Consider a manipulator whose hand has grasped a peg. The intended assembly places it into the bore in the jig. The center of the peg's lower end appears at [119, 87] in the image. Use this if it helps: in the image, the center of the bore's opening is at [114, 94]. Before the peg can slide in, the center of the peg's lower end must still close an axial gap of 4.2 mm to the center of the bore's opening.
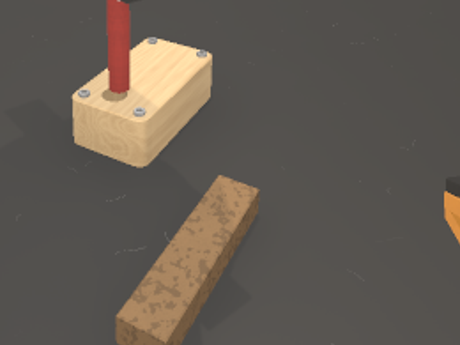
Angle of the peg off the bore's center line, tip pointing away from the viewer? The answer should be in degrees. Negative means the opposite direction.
2

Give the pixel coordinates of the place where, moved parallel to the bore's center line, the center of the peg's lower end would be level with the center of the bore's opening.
[119, 95]

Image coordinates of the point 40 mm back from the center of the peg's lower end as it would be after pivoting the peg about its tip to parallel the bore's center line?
[118, 8]
